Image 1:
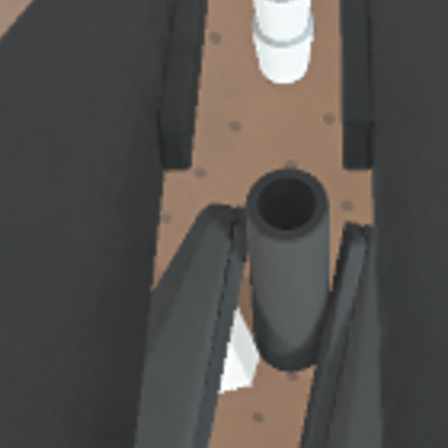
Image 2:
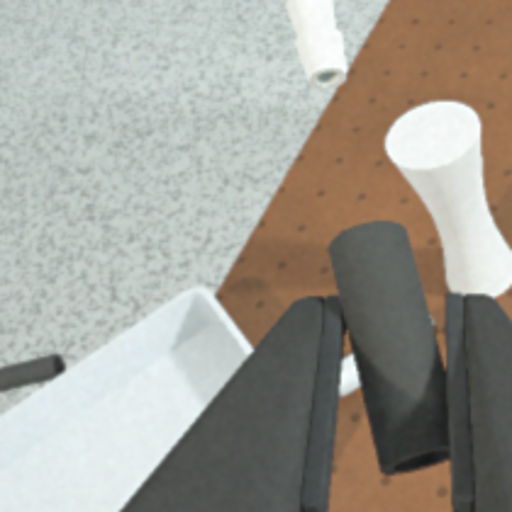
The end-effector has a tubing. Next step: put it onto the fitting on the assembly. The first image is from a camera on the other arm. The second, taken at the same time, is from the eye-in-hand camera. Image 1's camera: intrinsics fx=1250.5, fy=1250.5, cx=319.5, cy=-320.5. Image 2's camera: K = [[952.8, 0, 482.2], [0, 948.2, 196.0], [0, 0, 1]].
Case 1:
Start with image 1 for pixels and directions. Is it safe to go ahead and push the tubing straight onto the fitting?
Yes. It's lined up and straight, so push it straight on.
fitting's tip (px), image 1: [283, 63]
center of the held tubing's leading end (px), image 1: [287, 203]
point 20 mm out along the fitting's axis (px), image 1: [286, 180]
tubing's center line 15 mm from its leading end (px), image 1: [289, 276]
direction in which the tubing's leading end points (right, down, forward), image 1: [-0.01, -0.84, -0.55]
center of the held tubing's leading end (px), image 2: [367, 238]
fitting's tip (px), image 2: [327, 78]
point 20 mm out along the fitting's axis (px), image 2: [359, 207]
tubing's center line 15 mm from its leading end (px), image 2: [396, 352]
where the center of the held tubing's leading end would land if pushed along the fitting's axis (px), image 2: [328, 78]
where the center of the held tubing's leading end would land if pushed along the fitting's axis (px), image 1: [283, 63]
